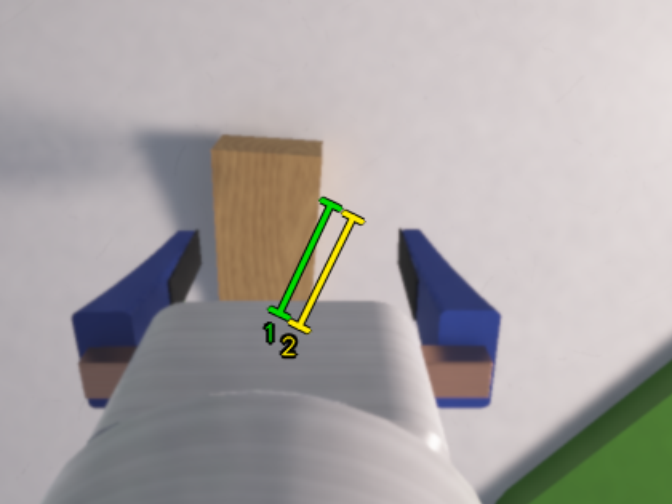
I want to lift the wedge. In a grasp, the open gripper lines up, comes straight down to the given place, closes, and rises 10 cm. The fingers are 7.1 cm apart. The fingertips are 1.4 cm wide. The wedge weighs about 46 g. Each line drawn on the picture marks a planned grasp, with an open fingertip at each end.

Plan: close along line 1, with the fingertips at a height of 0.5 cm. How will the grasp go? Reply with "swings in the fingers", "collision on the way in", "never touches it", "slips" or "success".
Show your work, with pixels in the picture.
Open fingertips: (279, 313) and (330, 204)
Way in: a finger hits the wedge at (318, 211).
Answer: collision on the way in
